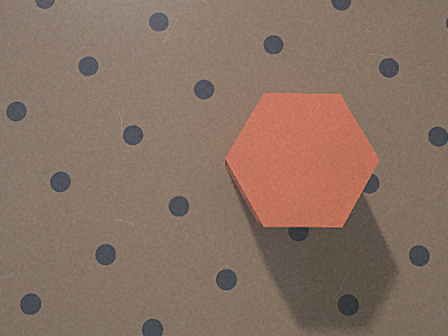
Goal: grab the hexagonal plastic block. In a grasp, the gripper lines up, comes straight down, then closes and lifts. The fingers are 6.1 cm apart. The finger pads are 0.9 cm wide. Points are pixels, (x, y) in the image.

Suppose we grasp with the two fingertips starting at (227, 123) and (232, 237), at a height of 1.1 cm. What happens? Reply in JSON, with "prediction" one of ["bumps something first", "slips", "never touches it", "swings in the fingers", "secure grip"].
{"prediction": "slips"}
